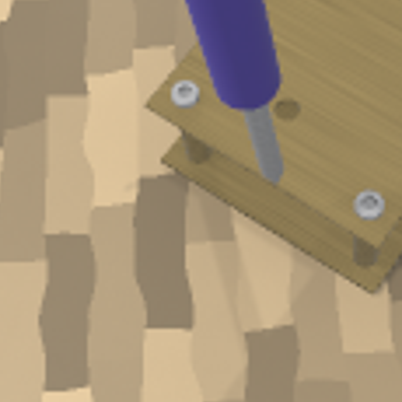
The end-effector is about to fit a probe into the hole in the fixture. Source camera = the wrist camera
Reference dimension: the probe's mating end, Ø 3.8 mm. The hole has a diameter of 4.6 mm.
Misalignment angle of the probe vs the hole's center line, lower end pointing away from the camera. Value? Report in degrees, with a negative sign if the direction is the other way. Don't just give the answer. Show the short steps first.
If it were straight, the probe would be seen about 25° from end-on
It's seen about 24° from end-on
Its upper end leans 25 - 24 = 1° closer to the camera, so its lower end points farther from the camera
Answer: 1
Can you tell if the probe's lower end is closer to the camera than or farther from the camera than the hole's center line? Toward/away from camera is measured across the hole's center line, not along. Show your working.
Lower end at (276,182), hole at (287,109)
Gap along the axis ≈ 11.4 mm
Pushed straight in, it lands at (278,210)
Its miss has a component of 99.4 px closer to the camera
Scale that way ≈ 5.04 px/mm
Offset = 99.4 / 5.04 = 19.7 mm
Answer: closer
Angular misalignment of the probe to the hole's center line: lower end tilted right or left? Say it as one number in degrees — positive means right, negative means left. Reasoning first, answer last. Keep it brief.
Lower end at (276,182)
50 mm back along its center line: (231,24)
If it were straight, that would be at (259,14)
The difference has a component of 28.0 px left
At about 7.94 px/mm, that's 28.0 / 7.94 = 3.5 mm
Its upper end leans asin(3.5 / 50) = 4° that way, so its lower end points right
Answer: 4
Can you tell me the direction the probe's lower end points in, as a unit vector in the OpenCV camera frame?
[0.15, 0.50, 0.85]
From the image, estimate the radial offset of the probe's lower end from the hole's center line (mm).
19.9
